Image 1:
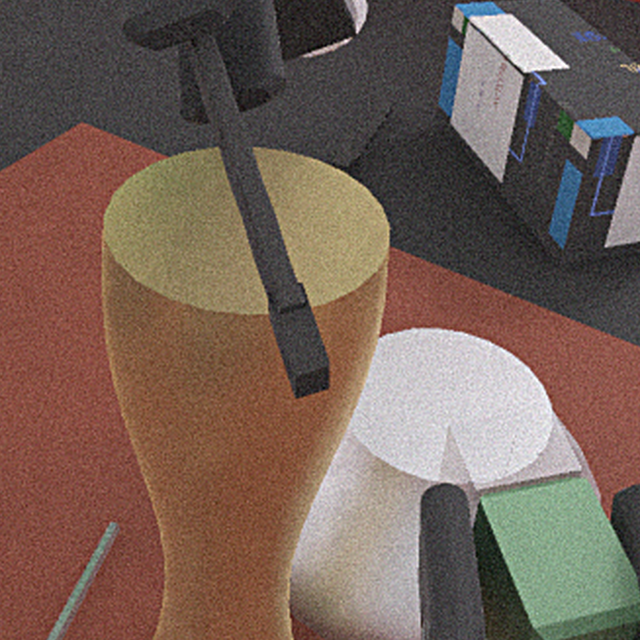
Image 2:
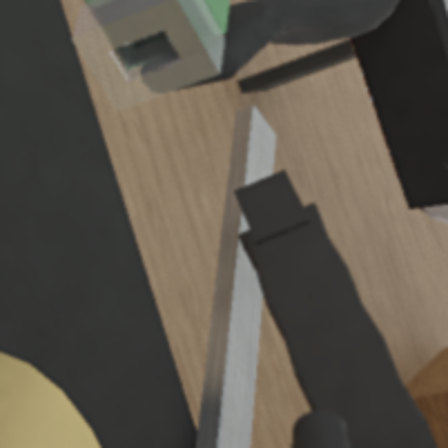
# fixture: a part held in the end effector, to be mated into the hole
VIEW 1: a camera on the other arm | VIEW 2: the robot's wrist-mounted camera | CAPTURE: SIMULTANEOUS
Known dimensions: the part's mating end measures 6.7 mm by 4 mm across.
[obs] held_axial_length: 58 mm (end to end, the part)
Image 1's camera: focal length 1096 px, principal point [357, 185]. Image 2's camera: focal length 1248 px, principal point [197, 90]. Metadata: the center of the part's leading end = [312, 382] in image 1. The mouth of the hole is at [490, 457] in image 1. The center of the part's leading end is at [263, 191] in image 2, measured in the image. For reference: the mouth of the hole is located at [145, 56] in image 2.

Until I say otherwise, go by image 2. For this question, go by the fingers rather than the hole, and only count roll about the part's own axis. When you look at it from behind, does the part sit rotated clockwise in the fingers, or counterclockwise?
counterclockwise
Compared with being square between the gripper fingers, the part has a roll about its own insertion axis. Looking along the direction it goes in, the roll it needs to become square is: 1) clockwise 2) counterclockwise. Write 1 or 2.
1
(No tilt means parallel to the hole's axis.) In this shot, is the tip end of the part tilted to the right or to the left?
It's tilted to the left.
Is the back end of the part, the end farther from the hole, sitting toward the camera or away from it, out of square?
Toward the camera
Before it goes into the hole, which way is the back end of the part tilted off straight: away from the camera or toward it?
The back end is tilted 5.0° toward the camera.
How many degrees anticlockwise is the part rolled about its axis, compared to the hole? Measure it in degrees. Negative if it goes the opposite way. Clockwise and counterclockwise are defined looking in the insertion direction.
-7.7
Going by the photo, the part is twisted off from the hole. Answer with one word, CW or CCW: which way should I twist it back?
CCW
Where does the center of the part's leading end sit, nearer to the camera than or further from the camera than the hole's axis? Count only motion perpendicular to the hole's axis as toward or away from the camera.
further
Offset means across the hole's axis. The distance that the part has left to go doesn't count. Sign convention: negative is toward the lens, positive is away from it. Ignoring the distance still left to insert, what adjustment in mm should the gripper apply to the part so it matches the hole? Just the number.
-11.3
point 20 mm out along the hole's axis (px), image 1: [432, 326]
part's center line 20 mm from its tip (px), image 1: [261, 227]
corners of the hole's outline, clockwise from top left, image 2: [111, 52], [163, 32], [179, 60], [128, 79]
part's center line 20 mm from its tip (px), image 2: [313, 299]
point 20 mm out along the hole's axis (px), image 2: [122, 157]
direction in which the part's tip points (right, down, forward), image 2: [-0.22, -0.51, 0.83]
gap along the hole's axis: 8.1 mm
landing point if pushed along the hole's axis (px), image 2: [266, 150]
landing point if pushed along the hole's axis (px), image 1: [331, 443]
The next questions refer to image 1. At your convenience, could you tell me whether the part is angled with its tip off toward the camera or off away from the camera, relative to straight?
Away
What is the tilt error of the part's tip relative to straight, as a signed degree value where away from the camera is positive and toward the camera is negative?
+17.9°
